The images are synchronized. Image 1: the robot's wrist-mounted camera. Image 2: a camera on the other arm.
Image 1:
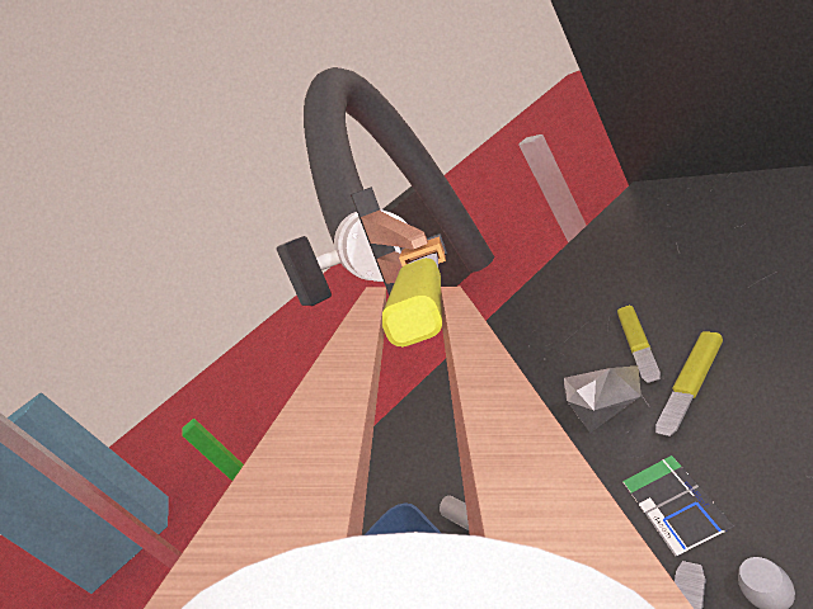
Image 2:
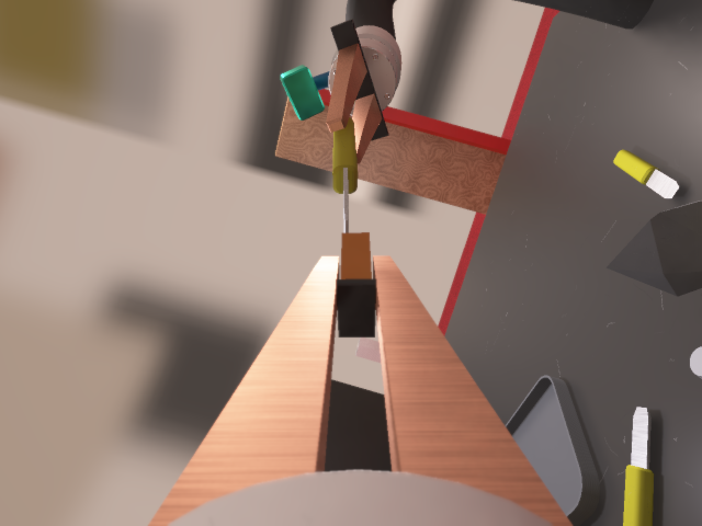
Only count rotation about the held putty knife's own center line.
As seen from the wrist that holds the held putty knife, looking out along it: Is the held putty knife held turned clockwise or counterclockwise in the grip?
Counterclockwise

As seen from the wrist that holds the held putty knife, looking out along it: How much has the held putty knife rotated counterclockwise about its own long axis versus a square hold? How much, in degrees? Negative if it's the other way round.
21

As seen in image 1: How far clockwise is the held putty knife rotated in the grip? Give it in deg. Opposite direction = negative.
-21
